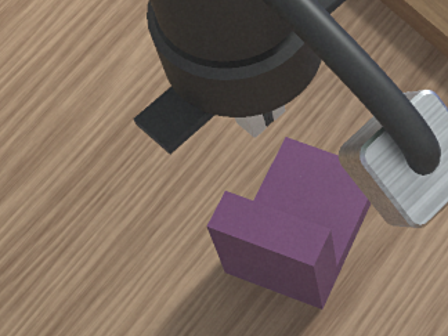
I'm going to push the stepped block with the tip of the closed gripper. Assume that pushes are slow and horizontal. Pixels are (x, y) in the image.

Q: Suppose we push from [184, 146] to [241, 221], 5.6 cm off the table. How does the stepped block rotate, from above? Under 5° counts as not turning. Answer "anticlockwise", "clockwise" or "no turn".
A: anticlockwise
